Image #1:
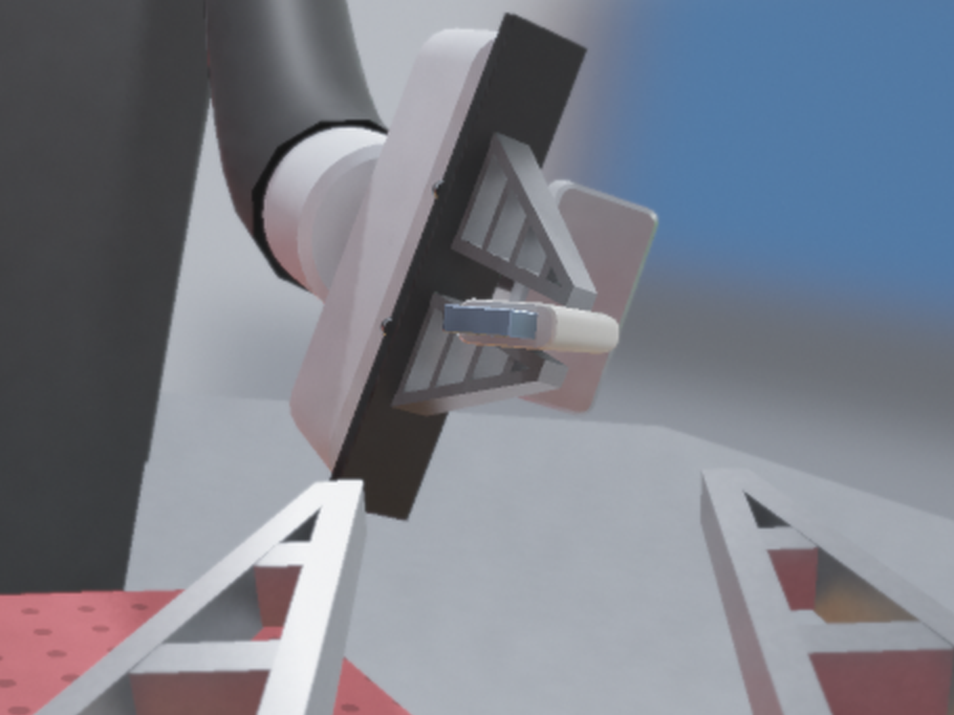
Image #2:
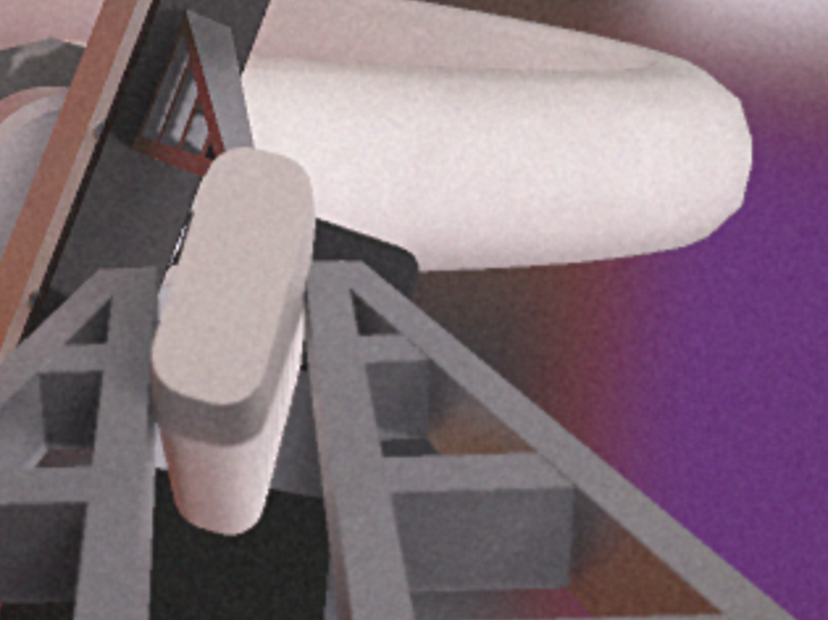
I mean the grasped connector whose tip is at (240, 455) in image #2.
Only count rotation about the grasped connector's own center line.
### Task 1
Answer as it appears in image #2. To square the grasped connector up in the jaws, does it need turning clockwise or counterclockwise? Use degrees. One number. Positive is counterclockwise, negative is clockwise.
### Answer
18

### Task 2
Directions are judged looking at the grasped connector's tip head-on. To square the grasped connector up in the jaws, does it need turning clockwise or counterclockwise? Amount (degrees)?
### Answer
18° clockwise

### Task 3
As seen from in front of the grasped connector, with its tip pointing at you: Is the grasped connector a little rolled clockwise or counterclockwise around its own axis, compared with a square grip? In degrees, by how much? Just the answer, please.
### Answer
18° counterclockwise
